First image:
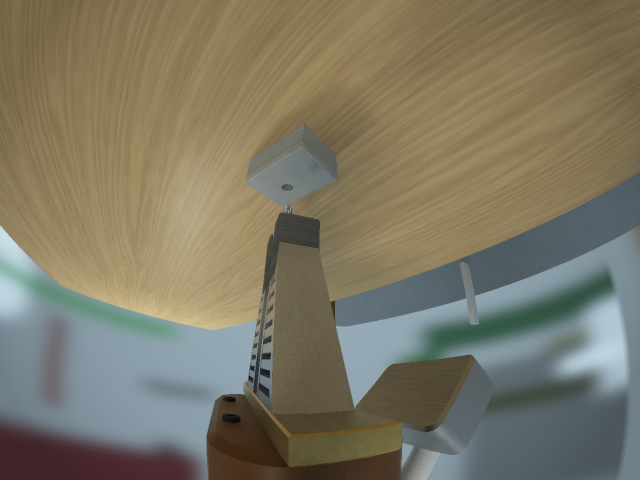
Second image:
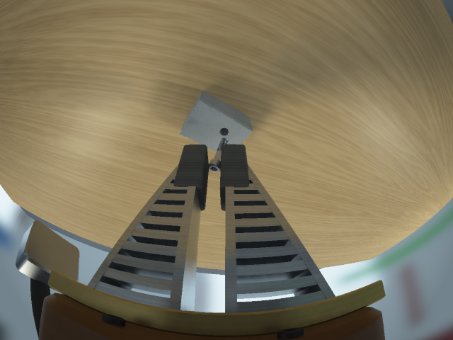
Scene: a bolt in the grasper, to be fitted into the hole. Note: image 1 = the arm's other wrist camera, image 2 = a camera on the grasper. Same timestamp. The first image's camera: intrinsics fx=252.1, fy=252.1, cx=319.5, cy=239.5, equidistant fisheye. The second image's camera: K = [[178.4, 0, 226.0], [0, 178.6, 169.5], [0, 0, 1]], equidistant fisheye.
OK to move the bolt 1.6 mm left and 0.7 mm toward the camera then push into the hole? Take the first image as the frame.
No. Swing the bolt's tail end 7.1° right and 16.1° away from the camera, pivoting on its tip. Then make that move, and guide it straight in.
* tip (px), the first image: (288, 207)
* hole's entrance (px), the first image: (287, 188)
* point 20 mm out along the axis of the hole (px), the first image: (283, 223)
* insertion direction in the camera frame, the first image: [0.01, -0.88, 0.47]
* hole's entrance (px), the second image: (224, 132)
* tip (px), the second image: (224, 140)
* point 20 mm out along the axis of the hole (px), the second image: (223, 153)
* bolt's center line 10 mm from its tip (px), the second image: (219, 153)
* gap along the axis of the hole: 10.7 mm
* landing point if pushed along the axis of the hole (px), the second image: (224, 129)
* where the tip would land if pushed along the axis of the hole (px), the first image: (290, 189)
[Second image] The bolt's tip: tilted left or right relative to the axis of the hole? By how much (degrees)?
14.1° right
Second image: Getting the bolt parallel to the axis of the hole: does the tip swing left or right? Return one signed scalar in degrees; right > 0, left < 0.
-14.1
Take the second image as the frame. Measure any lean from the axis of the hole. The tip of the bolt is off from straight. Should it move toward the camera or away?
away
